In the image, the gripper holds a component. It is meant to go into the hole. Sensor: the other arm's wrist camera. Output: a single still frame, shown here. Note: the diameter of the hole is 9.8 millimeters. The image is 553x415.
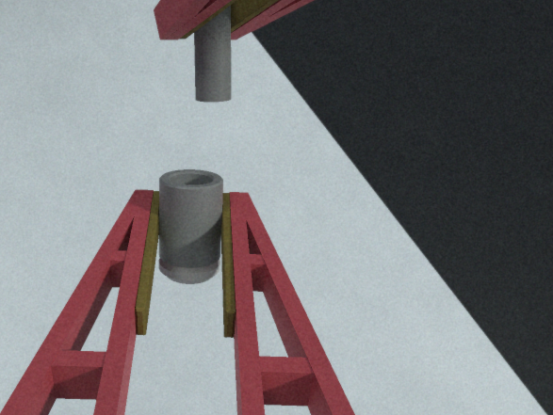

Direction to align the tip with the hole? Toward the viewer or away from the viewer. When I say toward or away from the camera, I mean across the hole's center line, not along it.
Toward
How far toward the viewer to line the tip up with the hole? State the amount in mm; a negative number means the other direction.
3.9
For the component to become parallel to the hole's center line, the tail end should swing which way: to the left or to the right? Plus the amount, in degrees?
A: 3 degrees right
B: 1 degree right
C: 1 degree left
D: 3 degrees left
A
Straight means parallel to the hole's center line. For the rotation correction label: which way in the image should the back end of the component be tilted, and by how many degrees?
Right, 3°
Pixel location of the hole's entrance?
[191, 177]
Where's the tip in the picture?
[213, 99]
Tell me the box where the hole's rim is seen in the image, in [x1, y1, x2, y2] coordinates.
[169, 171, 212, 184]
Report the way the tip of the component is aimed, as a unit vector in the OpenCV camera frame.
[0.02, 0.95, 0.31]
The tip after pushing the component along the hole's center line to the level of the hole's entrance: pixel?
[211, 173]
